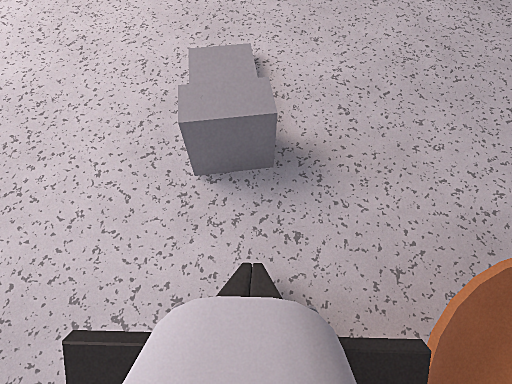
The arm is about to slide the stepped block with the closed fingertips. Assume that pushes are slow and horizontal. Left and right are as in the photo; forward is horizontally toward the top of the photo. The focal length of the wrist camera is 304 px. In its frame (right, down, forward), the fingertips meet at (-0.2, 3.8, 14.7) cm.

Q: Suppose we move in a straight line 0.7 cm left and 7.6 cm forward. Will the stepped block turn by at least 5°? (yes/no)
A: no

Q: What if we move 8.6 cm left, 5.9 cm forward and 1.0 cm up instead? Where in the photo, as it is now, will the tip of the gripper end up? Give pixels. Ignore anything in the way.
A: (98, 162)

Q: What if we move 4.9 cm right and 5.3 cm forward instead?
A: (338, 180)

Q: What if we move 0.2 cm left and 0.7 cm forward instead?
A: (247, 257)
